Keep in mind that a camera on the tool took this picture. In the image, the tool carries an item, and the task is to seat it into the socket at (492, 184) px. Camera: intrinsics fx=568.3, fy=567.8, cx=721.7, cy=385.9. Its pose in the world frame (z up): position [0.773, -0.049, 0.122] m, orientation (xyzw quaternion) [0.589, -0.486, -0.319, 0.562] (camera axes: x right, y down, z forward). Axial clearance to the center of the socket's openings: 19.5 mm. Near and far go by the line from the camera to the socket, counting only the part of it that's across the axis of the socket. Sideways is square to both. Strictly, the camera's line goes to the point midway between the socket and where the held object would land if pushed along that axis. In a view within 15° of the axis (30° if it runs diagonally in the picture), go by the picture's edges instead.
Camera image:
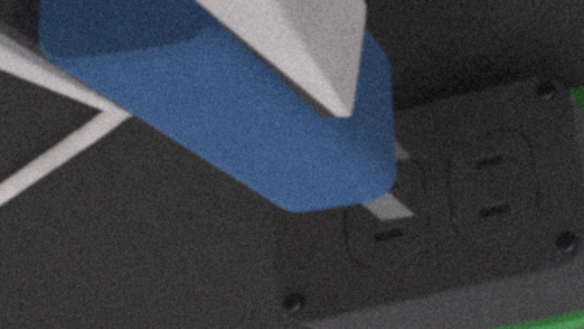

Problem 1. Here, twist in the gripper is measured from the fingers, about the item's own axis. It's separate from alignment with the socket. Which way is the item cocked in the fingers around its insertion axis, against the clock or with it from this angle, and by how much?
Against the clock, 9°
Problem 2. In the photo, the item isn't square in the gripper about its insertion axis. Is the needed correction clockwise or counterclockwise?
Clockwise
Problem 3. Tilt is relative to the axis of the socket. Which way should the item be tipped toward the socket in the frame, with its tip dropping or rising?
rising
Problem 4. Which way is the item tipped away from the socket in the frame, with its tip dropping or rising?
dropping
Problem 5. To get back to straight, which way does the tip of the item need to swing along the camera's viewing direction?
Toward the camera
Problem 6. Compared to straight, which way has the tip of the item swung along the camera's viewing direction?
Away from the camera
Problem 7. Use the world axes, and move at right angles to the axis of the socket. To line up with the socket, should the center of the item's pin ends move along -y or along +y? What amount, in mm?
-y, 9 mm
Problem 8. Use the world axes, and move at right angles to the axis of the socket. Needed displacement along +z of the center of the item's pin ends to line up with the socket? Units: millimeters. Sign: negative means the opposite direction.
-8
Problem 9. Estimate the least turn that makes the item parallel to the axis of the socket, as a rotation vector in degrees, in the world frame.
[0, -1, 6]
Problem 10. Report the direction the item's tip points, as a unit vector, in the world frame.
[-0.94, -0.34, 0.01]
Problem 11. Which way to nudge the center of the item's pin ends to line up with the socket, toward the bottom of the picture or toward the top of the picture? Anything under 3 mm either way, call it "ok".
up
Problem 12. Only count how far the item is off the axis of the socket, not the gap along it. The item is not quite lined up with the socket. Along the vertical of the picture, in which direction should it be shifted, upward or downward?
Upward
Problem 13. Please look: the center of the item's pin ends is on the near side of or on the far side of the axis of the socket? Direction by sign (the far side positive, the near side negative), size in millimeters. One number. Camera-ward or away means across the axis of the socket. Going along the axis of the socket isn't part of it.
0
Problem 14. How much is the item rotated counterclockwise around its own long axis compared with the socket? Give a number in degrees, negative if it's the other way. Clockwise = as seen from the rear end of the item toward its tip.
-1
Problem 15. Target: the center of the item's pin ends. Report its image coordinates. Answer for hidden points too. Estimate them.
(397, 186)
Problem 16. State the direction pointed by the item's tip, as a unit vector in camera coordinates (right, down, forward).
[0.01, 0.18, 0.98]
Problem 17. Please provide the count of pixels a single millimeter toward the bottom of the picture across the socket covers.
4.2
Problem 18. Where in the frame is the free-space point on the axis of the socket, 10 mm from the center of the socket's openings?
(468, 161)
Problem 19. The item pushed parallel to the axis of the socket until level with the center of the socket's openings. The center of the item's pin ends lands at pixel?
(454, 227)
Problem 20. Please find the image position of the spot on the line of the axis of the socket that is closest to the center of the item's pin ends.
(442, 136)
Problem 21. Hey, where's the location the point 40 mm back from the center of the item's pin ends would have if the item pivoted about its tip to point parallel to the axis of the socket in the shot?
(191, 37)
